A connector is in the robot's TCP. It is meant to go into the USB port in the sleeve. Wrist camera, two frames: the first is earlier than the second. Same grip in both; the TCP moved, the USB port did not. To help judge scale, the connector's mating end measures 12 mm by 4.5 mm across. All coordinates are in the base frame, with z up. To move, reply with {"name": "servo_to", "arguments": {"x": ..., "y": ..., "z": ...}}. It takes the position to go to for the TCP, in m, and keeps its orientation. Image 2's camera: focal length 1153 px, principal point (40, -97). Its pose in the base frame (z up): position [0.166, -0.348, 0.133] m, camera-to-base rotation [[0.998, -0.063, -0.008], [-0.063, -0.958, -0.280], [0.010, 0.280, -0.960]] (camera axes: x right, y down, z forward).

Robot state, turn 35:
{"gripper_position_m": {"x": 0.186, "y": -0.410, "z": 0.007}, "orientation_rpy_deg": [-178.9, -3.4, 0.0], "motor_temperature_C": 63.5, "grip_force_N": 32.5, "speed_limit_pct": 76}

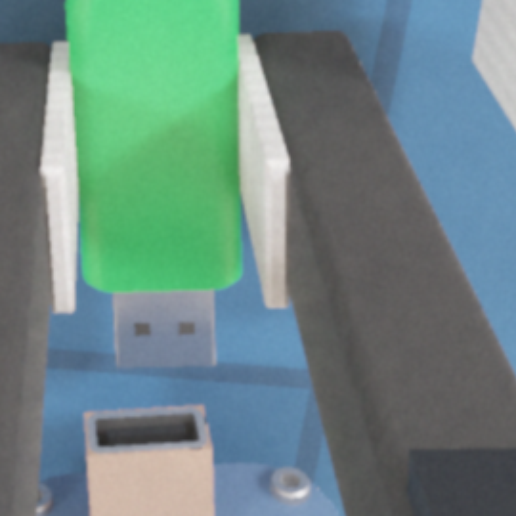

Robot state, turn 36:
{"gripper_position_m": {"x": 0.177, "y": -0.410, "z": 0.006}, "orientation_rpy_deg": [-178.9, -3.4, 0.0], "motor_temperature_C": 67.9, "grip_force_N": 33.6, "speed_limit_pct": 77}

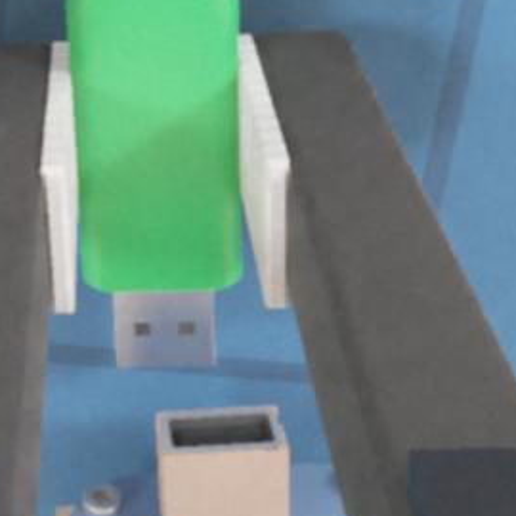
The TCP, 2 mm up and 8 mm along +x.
{"name": "servo_to", "arguments": {"x": 0.185, "y": -0.410, "z": 0.008}}
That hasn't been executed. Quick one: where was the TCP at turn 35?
{"x": 0.186, "y": -0.410, "z": 0.007}
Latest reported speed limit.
77%
